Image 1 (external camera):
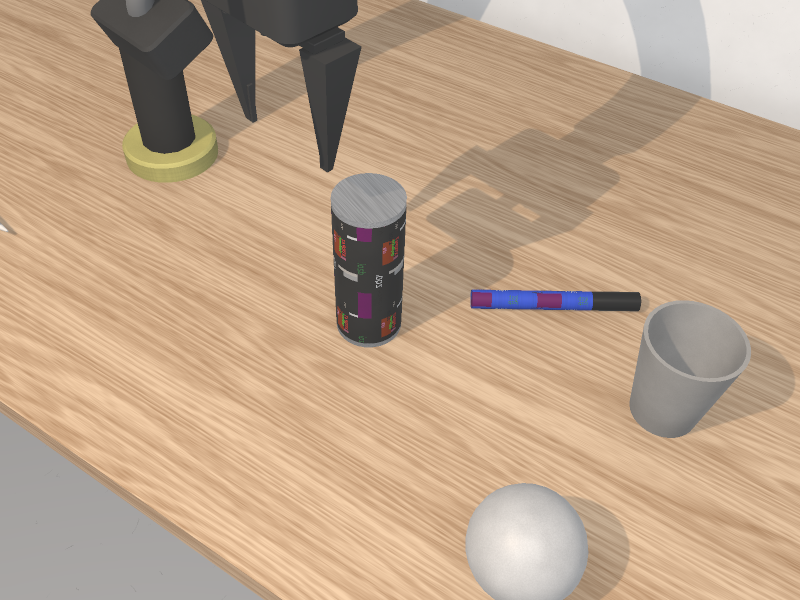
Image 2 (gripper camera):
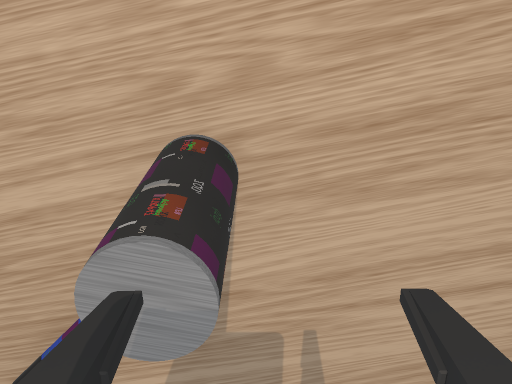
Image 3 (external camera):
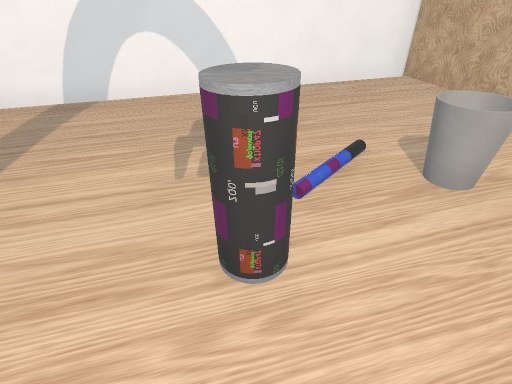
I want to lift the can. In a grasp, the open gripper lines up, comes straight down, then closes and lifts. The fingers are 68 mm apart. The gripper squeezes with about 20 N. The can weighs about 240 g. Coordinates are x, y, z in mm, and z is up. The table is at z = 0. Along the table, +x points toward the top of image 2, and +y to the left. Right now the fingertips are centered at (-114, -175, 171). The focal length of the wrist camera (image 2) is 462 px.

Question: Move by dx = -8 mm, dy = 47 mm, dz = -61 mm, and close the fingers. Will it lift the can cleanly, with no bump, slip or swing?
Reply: No
